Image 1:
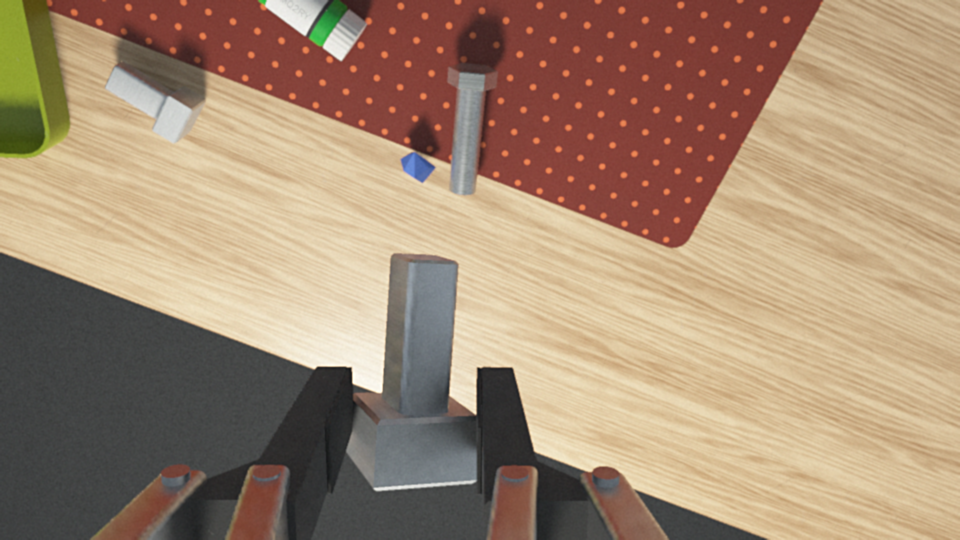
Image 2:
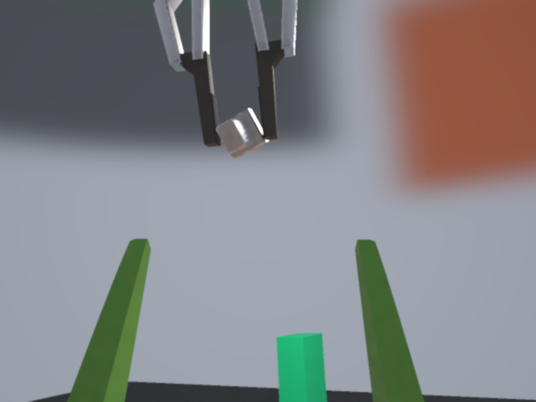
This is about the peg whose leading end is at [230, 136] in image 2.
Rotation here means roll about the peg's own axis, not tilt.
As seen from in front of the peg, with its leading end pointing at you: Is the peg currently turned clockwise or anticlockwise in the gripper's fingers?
anticlockwise
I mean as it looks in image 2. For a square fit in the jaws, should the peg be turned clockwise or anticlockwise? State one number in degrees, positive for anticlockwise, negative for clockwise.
-22.3
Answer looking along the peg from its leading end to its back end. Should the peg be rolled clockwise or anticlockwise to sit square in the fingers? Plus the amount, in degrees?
22.3 deg clockwise
